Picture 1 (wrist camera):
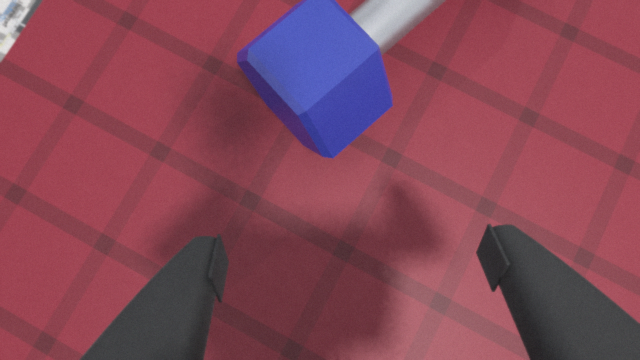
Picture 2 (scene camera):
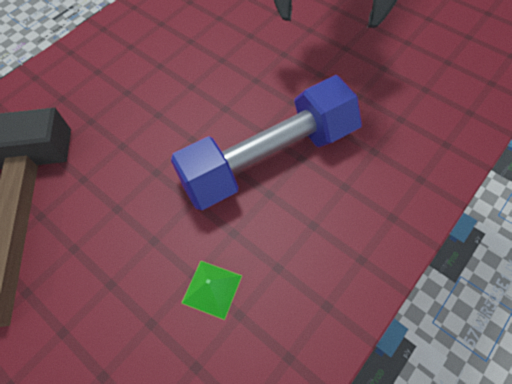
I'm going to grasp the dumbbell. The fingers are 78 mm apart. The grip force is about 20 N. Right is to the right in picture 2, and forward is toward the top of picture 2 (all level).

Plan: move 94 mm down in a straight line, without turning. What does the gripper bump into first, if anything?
The table
